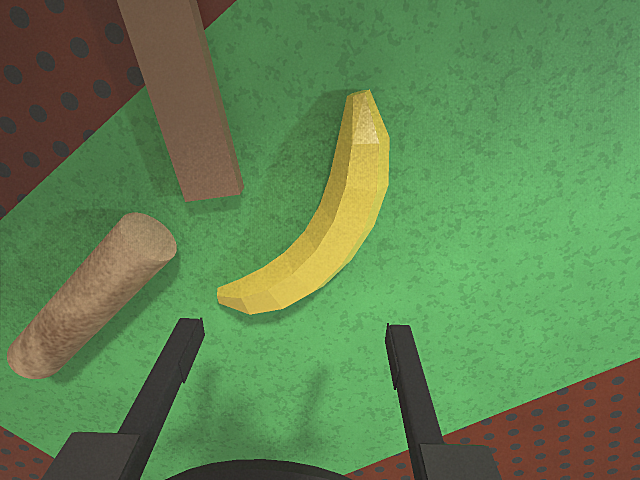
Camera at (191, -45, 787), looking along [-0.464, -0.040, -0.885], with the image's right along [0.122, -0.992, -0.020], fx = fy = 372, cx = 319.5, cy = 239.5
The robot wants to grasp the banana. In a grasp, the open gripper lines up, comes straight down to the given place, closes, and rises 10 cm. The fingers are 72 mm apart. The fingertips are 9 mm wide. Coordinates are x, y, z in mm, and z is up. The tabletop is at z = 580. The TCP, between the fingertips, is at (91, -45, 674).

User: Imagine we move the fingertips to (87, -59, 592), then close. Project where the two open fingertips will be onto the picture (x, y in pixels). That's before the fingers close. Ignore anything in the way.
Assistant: (267, 242) and (388, 245)

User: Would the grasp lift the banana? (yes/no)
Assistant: yes
